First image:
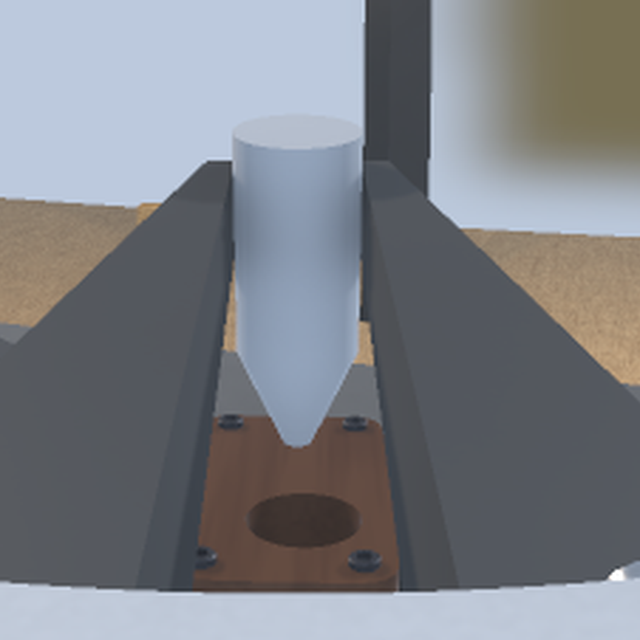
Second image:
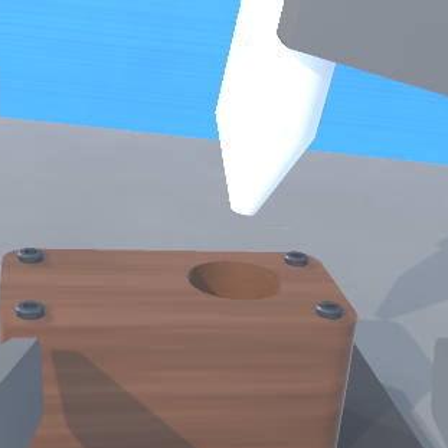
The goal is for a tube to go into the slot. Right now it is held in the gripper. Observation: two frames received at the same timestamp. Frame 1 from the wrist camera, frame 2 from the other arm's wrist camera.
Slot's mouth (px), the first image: (303, 519)
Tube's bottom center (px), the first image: (297, 439)
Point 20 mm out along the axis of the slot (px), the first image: (304, 410)
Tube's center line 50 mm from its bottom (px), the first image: (297, 141)
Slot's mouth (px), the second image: (236, 279)
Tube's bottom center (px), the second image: (243, 210)
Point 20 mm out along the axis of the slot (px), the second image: (245, 182)
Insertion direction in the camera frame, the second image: [-0.09, 0.89, 0.44]
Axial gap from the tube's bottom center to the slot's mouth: 15 mm
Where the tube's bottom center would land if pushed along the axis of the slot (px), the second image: (236, 282)
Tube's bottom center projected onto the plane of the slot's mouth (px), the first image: (297, 518)

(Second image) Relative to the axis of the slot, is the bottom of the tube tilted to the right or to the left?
Left

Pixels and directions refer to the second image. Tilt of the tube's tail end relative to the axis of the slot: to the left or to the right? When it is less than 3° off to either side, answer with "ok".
Right

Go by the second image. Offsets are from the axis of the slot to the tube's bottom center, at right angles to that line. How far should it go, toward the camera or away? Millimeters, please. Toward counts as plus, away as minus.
-1 mm

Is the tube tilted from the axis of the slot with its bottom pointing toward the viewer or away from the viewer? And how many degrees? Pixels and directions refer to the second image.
Toward, 2°

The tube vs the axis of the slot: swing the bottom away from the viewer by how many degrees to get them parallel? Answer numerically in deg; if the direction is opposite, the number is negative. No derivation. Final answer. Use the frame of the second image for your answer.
2
